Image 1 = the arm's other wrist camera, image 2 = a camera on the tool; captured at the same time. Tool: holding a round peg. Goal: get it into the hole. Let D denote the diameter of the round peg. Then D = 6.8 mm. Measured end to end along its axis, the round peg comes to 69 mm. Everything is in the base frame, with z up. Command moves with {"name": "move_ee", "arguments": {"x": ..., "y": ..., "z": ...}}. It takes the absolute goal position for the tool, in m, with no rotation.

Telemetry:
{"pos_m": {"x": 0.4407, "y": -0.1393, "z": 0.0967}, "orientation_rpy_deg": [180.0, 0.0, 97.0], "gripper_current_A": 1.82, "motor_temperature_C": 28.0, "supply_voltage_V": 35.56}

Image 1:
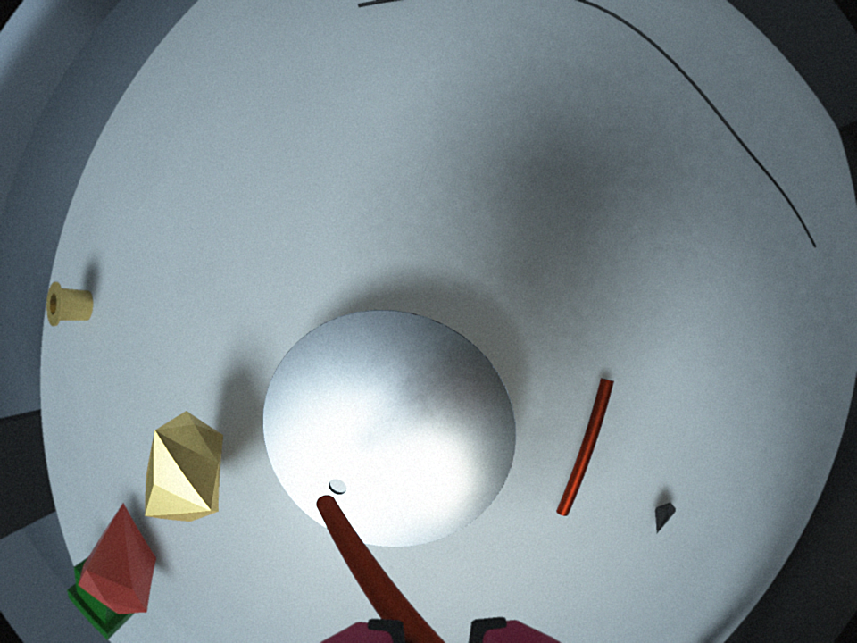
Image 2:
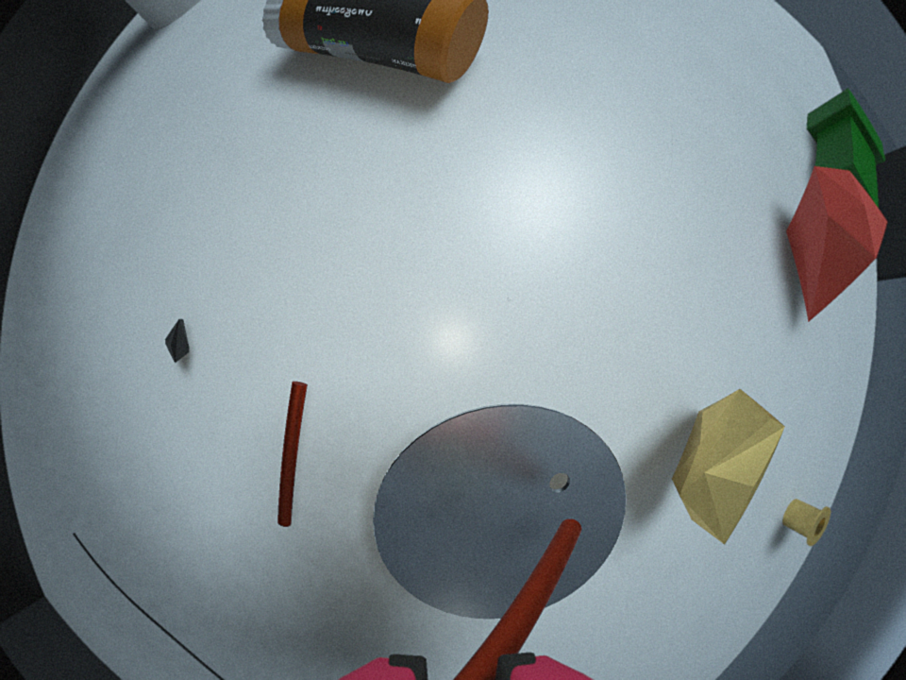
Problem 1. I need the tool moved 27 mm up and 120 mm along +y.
{"name": "move_ee", "arguments": {"x": 0.4407, "y": -0.0193, "z": 0.1237}}
